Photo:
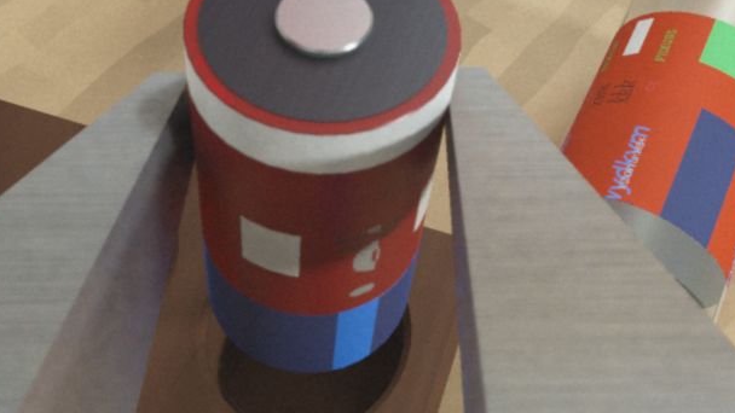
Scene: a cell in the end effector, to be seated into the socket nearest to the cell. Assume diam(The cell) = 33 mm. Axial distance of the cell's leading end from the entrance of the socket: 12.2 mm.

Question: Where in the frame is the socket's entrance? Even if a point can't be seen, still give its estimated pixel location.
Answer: (303, 329)
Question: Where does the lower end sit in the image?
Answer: (309, 278)
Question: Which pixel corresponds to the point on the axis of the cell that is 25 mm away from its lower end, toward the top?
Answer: (314, 193)
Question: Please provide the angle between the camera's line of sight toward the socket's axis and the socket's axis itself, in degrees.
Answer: 20
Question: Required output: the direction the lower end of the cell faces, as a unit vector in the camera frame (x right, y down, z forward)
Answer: [-0.08, 0.65, 0.75]
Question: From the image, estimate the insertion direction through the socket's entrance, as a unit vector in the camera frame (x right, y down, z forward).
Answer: [0.03, 0.56, 0.83]
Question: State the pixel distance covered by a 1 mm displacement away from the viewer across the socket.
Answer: 5.6
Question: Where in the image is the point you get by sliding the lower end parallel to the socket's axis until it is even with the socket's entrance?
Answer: (315, 305)
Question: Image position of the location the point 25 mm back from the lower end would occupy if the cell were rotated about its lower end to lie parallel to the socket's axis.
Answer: (293, 210)
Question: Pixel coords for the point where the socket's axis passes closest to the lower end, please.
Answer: (296, 303)
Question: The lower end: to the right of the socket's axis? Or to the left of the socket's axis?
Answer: Right
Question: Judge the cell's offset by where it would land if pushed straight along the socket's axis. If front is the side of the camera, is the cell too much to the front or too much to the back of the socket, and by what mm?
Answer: Too much to the back, 3.7 mm.
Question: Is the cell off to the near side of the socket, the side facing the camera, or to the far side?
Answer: far
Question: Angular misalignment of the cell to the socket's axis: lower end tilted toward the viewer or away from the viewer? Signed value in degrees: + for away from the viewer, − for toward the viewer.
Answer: -5
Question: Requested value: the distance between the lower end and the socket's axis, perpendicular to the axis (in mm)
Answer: 4.8
